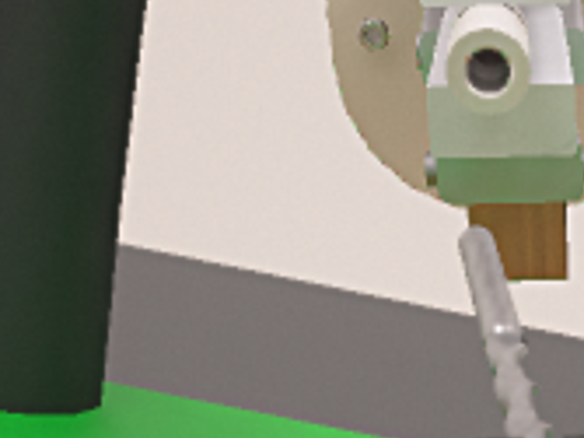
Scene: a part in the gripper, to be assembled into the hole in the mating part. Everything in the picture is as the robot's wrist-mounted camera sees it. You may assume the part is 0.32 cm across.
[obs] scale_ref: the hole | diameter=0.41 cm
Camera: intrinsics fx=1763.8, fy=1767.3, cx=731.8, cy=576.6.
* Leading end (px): (475, 242)
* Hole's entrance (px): (488, 72)
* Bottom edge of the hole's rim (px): (489, 94)
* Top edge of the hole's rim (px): (486, 49)
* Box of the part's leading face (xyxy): [458, 225, 493, 259]
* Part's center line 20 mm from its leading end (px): (496, 315)
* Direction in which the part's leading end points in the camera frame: [-0.21, -0.46, 0.86]

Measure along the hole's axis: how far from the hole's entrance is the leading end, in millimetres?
Unclear from nearly end-on: about 9 to 27 mm. A look from the side would settle it.
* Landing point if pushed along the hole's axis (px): (477, 211)

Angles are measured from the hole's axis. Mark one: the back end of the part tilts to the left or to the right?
right

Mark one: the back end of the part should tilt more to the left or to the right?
left

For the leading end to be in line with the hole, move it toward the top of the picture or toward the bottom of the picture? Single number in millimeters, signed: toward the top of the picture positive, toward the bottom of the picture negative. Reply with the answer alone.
+13

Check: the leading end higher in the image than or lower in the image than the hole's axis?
Lower

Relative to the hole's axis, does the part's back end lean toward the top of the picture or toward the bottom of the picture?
Down

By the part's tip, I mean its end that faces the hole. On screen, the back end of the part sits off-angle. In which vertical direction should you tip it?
Up
